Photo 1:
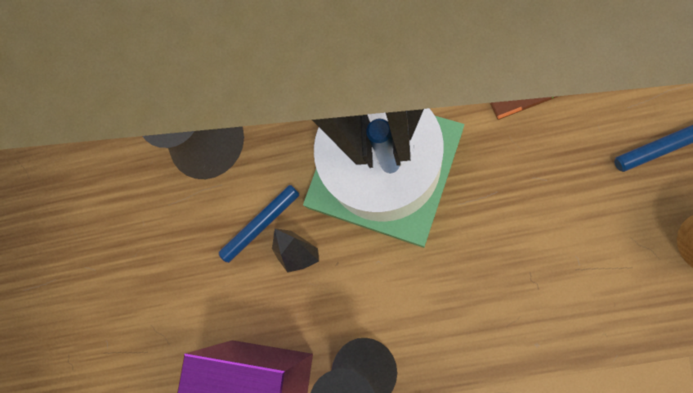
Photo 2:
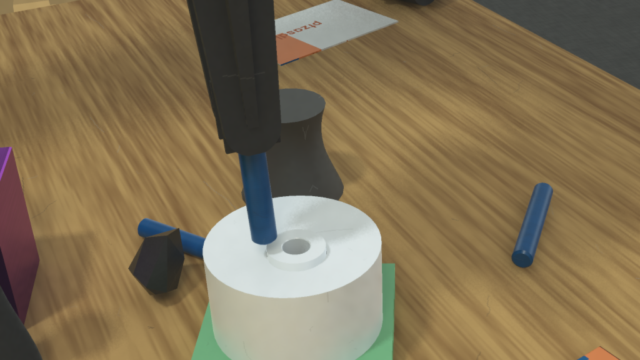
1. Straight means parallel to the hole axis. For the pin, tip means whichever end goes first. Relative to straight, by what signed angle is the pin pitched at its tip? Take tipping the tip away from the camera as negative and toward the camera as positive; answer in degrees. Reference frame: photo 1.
-2°

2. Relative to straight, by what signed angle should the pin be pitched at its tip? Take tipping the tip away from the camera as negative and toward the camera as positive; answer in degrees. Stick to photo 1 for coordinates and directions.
+2°

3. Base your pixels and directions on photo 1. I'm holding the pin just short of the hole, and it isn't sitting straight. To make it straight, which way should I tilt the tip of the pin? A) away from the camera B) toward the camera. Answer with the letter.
B

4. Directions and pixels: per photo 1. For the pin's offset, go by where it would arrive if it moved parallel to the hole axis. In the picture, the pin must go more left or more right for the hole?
More right

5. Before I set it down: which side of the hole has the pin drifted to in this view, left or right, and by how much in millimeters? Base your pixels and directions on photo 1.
Left, 2 millimeters

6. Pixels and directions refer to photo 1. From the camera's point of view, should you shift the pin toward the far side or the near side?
The far side

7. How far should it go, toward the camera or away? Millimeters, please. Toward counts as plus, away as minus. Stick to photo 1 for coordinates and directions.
-9 mm
